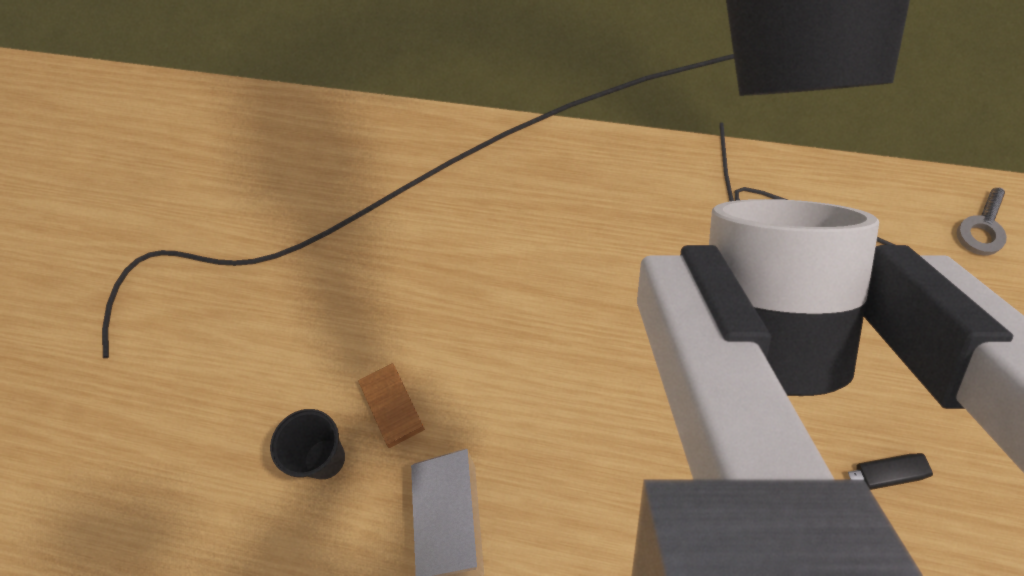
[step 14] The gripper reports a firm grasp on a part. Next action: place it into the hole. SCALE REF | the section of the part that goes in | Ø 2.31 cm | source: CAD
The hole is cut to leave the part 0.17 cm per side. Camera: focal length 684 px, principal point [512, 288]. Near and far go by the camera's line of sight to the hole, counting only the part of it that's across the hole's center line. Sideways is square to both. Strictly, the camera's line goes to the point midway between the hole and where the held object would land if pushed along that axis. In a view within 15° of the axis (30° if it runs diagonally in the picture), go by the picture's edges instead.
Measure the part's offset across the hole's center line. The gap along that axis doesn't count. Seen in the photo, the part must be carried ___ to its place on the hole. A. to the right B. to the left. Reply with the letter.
B
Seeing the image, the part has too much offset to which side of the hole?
The right
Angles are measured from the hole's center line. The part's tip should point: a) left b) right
a
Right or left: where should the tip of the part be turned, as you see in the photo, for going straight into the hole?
left
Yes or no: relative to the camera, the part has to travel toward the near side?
No
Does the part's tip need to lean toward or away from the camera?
It needs to lean away from the camera.
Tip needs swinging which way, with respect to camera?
Away from the camera.
